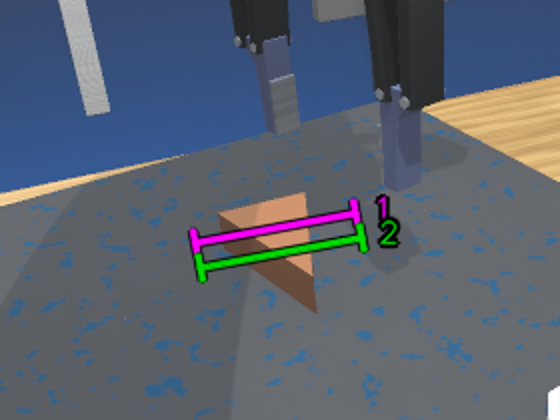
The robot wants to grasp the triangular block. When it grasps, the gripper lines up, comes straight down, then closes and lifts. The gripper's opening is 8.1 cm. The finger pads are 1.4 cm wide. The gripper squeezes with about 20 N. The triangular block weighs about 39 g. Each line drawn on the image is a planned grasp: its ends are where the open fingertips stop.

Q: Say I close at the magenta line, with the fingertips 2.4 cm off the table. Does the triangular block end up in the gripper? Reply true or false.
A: false
